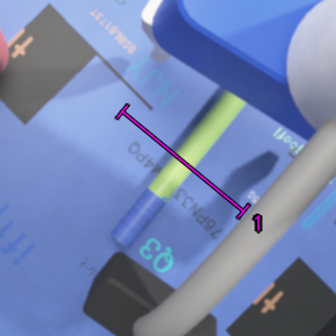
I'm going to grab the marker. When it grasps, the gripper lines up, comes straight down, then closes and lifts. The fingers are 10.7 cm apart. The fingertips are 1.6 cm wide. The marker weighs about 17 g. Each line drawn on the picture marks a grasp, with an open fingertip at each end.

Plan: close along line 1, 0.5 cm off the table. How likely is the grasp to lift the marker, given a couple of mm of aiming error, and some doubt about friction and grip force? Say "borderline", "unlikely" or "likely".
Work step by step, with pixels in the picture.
Open fingertips: (122, 111) and (243, 211)
Way in: clear.
The fingers overlap it by 1.1 cm from their tips.
Width at the pads: 1.5 cm
Once gripped, the pads press on it head-on.
Weight: about 17 g
Center of mass: (183, 161), 0.0 cm horizontally from the middle of where it's gripped
The pads can hold that.
Answer: likely
